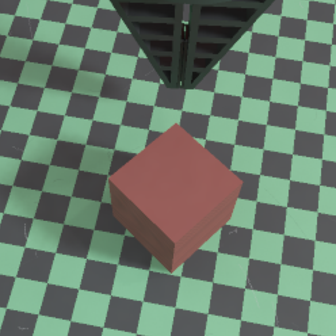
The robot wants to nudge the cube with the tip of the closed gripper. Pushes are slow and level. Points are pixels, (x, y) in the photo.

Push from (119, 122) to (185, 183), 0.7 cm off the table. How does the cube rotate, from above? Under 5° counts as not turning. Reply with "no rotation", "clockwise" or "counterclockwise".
clockwise
